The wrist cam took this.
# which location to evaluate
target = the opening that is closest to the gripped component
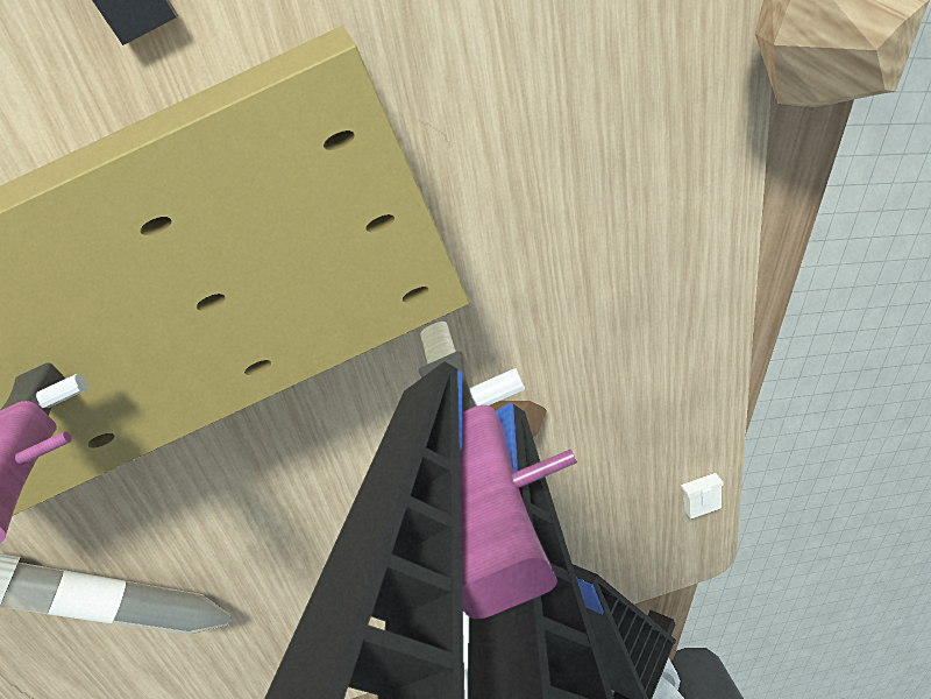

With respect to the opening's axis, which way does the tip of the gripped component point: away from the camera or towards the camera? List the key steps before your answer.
If it were straight, the gripped component would be seen about 31° from end-on
It's seen about 36° from end-on
Its tail end leans 36 - 31 = 5° away from the camera, so its tip points towards the camera
Answer: Towards
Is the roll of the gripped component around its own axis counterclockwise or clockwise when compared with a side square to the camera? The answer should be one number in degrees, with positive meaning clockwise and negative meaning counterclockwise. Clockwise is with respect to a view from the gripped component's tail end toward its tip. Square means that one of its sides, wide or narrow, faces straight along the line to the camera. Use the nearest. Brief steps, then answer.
Across its tip, its midline runs from [420, 333] to [446, 322]
Square to the camera, that would run from [419, 331] to [447, 324]
So it's rolled about 11° counterclockwise
Answer: -11
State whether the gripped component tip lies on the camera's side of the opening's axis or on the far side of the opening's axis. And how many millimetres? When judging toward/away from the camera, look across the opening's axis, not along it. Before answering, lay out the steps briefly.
Tip at [433, 328], opening at [415, 294]
Gap along the axis ≈ 25.4 mm
Pushed straight in, it lands at [414, 279]
Its miss has a component of 14.9 px towards the camera
Scale that way ≈ 3.53 px/mm
Offset = 14.9 / 3.53 = 4.2 mm
Answer: 4.2 mm to the camera's side
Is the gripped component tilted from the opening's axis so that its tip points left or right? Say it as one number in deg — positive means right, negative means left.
3
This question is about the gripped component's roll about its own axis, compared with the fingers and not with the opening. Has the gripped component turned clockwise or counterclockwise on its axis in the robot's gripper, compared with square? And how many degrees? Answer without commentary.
25° clockwise
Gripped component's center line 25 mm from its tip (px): [454, 403]
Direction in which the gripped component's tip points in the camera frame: [-0.20, -0.59, 0.78]
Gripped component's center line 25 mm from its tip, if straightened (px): [458, 392]
